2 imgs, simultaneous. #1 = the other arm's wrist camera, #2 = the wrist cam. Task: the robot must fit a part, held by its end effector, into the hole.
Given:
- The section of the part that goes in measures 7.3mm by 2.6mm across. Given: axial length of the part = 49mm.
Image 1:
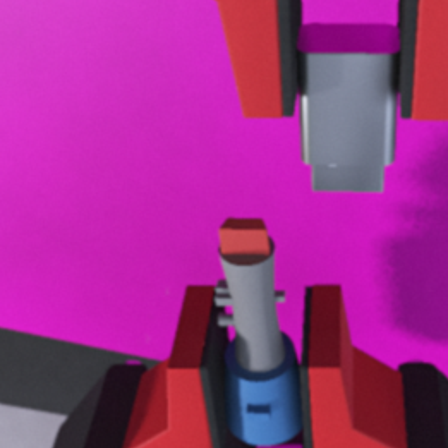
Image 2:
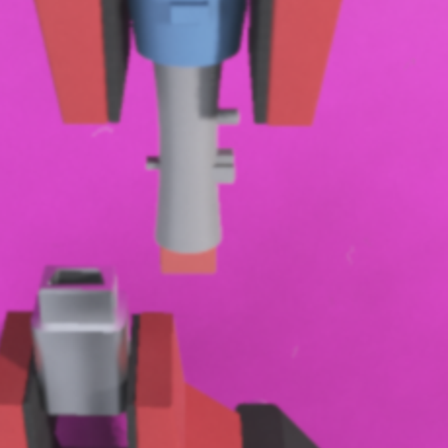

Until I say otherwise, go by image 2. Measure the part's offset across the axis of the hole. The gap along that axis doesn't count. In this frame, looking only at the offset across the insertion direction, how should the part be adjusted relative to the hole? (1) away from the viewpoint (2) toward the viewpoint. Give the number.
1
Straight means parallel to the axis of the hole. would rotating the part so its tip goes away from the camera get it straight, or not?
yes
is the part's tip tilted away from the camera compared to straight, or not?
no
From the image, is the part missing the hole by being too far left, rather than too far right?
No
